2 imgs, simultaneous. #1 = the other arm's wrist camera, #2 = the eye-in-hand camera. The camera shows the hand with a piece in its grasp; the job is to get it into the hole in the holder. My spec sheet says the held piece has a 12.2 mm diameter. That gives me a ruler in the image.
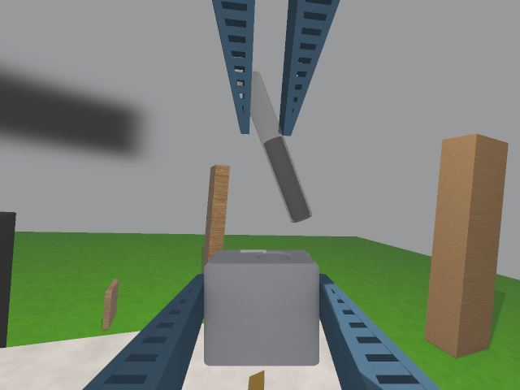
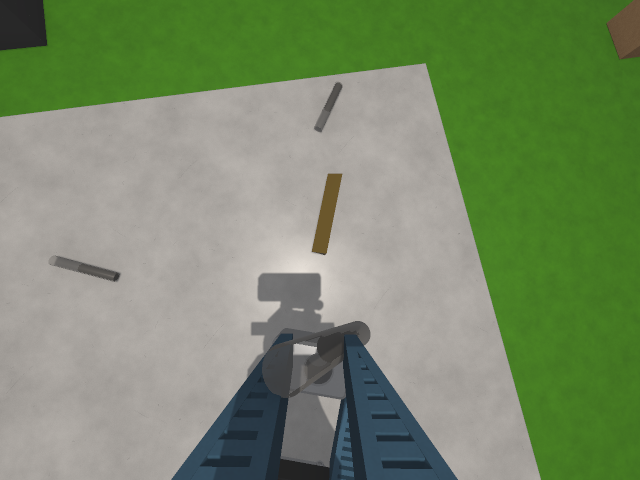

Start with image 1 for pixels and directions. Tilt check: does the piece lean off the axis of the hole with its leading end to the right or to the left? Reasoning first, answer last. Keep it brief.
Leading end at [301, 218]
50 mm back along its center line: [268, 131]
If it were straight, that would be at [301, 125]
The difference has a component of 32.8 px to the left
At about 1.89 px/mm, that's 32.8 / 1.89 = 17.4 mm
Its tail end leans asin(17.4 / 50) = 20° that way, so its leading end points to the right
Answer: right
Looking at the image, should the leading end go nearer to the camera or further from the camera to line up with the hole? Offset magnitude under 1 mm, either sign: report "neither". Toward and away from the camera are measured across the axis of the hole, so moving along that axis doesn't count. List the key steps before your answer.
Image 1: leading end at [301, 218], hole at [273, 255]
Image 2: leading end at [358, 333], hole at [318, 369]
Let g be the gap along the axis, d the offset away from image 1's camera, and s the offset to the right in image 1
s ≈ 13.6 mm
In image 1 it looks 19.3 mm out along the axis: 0.97 g + 0.25 d - 0.02 s = 19.3
In image 2 it looks -16.7 mm out along the axis: 0.26 g - 0.93 d + 0.26 s = -16.7
Solving: g = 13.6 mm, d = 25.6 mm
Answer: nearer
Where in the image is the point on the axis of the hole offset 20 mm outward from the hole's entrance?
[273, 209]
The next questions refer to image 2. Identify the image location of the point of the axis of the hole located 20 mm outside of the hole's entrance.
[318, 381]
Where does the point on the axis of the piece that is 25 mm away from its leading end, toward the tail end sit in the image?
[345, 339]
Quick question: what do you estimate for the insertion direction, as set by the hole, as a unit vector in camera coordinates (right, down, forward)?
[-0.01, 0.16, 0.99]
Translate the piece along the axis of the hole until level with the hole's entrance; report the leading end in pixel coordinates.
[355, 329]
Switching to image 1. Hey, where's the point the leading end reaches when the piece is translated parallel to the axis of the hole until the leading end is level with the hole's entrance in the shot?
[301, 244]
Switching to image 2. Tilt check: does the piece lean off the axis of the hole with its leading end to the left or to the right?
right
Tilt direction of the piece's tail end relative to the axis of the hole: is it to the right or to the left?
left
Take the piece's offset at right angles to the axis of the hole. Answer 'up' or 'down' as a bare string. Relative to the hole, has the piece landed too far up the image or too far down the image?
up
